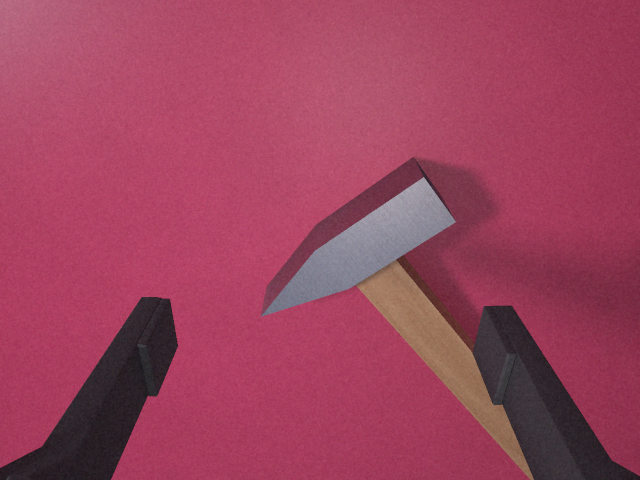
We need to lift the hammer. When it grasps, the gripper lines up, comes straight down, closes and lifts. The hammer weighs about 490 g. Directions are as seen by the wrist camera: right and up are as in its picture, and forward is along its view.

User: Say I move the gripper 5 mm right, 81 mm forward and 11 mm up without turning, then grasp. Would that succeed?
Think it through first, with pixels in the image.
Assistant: Open fingertips: (239, 268) and (429, 272)
Their height above the table: 22 mm
Way in: clear.
The fingers overlap it by 4 mm from their tips.
Width at the pads: 50 mm
Once gripped, the pads press on it about 10° from head-on.
Weight: about 490 g
Center of mass: (376, 258), 22 mm horizontally from the middle of where it's gripped
The pads can hold that.
Answer: Yes.

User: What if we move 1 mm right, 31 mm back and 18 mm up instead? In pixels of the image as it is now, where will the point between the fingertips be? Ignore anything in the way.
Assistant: (334, 271)

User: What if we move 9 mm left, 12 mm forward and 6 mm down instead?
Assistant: (296, 336)

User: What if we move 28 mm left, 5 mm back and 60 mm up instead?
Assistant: (228, 120)

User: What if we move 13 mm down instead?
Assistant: (325, 370)
